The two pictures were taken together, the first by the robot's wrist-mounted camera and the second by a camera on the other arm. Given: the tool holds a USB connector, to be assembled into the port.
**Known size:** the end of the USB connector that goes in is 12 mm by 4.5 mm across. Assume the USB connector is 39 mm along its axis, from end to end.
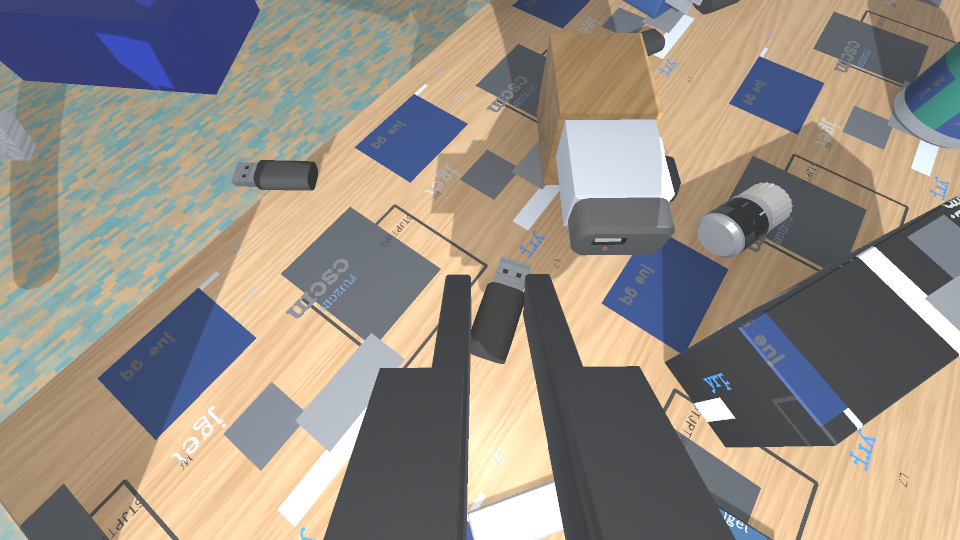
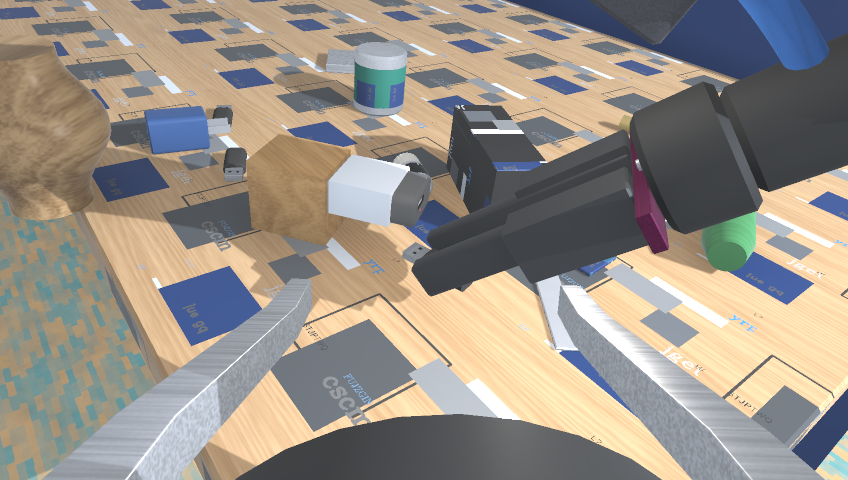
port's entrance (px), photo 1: (609, 241)
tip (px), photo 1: (515, 262)
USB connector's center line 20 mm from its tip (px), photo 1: (500, 309)
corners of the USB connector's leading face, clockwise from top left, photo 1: (501, 256), (531, 265), (529, 269), (501, 260)
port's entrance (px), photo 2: (420, 202)
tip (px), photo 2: (408, 249)
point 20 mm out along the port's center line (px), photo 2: (454, 209)
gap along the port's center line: 3.6 mm
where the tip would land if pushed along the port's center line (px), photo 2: (402, 248)
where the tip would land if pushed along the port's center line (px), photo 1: (515, 254)

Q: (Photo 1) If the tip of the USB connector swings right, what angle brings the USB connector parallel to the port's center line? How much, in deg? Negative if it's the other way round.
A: -19

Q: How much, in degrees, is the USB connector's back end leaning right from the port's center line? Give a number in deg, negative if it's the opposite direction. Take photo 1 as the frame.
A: -19

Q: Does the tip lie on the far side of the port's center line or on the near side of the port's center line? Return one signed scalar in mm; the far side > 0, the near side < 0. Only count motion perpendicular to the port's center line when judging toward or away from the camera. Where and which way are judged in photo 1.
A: 2.2

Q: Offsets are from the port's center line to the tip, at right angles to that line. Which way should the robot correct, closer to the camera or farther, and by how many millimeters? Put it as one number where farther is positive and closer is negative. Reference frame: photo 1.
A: -2.2 mm

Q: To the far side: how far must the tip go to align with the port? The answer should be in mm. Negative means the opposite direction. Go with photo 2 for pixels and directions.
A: 22.5

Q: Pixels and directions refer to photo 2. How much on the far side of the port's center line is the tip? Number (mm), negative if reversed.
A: -22.5
